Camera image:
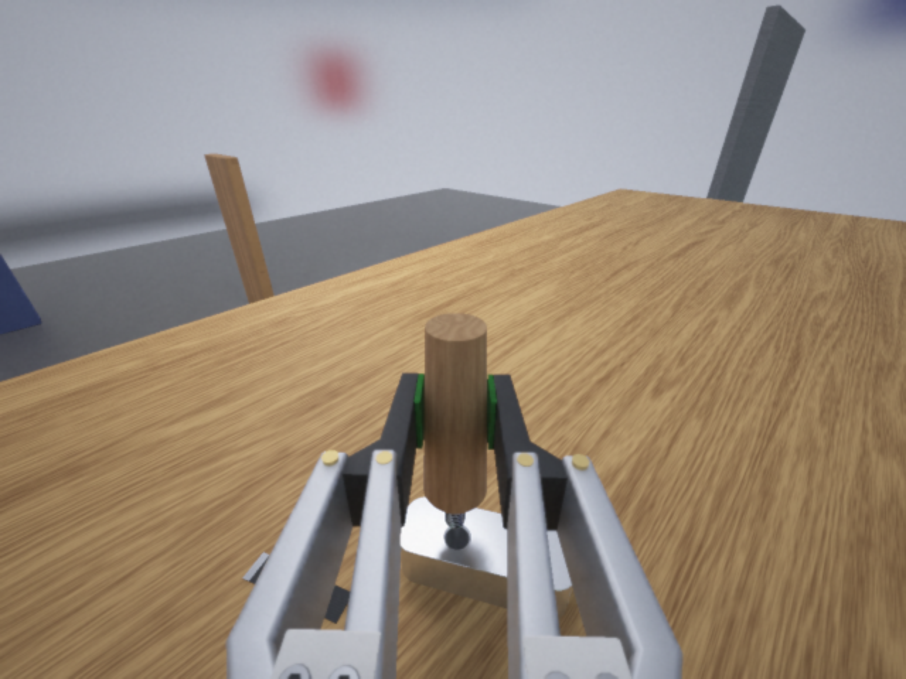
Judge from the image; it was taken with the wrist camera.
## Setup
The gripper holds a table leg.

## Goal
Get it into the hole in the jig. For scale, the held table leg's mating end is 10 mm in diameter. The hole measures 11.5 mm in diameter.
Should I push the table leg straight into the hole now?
Not yet. Swing the table leg's upper end 2° towards the camera, pivoting on its tip. Shift the table leg 1.1 mm right and 1.5 mm towards the camera. Then slide it straight in.
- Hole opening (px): [457, 536]
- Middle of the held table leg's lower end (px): [455, 519]
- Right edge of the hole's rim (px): [469, 536]
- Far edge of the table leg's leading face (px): [455, 510]
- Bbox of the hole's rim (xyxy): [445, 525, 469, 548]
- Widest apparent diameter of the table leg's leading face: 21 px
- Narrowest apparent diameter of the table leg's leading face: 18 px
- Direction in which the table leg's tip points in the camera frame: [0.00, 0.88, 0.47]
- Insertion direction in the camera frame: [0.01, 0.86, 0.51]
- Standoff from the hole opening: 10.7 mm
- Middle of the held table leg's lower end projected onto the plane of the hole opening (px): [455, 533]
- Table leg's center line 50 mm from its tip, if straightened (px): [454, 442]
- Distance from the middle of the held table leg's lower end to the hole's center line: 1.8 mm
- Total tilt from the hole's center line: 2°
